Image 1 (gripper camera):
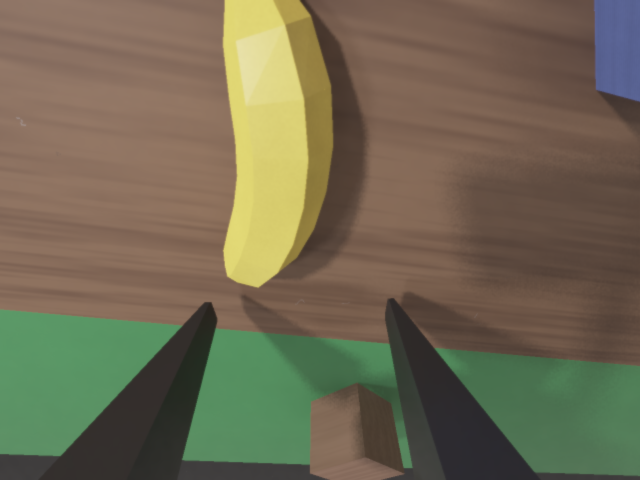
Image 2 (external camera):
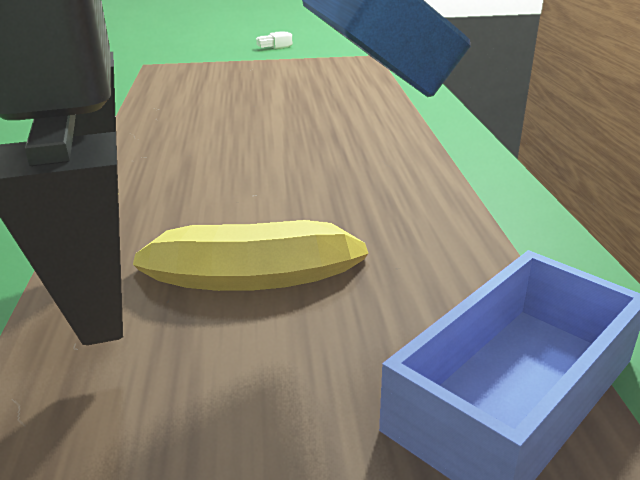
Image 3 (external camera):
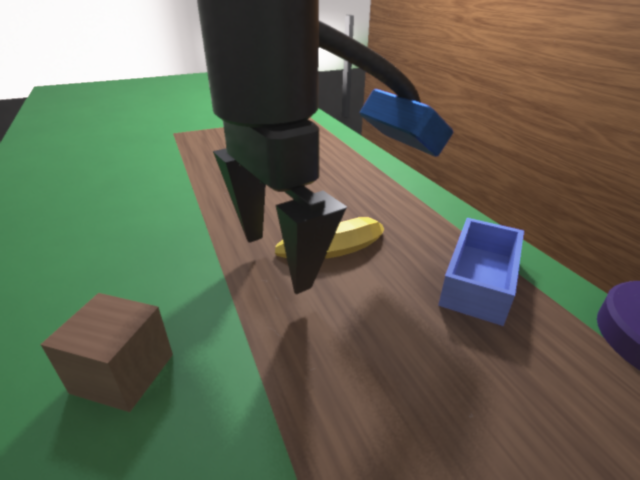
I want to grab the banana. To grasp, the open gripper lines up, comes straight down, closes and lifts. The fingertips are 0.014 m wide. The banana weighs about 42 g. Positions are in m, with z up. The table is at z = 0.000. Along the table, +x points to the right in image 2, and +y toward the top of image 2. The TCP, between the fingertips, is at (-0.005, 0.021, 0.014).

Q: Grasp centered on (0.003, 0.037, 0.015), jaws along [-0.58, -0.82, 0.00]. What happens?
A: It slips out as the fingers close.
